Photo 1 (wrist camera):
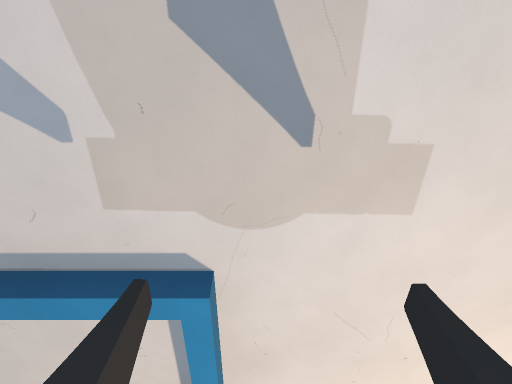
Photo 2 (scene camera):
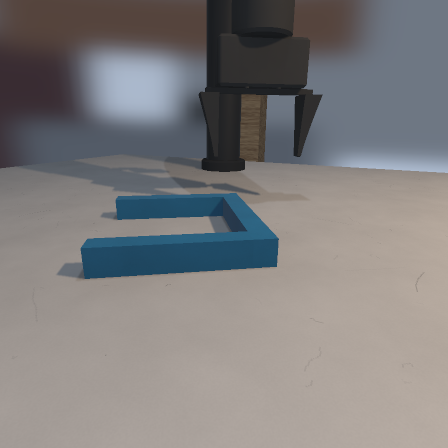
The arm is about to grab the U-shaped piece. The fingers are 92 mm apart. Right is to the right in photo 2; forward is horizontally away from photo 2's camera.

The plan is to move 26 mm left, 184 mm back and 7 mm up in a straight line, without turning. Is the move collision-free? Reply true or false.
true
